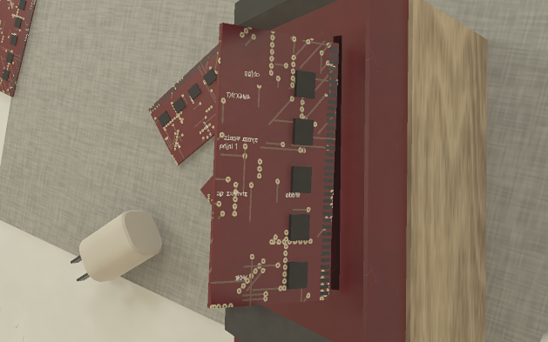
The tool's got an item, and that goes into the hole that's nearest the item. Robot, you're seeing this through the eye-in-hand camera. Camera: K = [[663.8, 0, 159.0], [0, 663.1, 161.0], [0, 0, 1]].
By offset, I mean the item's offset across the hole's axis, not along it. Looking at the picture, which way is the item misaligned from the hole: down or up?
Down

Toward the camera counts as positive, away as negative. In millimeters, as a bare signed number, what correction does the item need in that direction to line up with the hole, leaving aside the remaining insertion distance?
-1.1

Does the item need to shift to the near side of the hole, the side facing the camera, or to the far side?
far

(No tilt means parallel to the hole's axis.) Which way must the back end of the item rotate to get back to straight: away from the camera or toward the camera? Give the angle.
Toward the camera, 20°
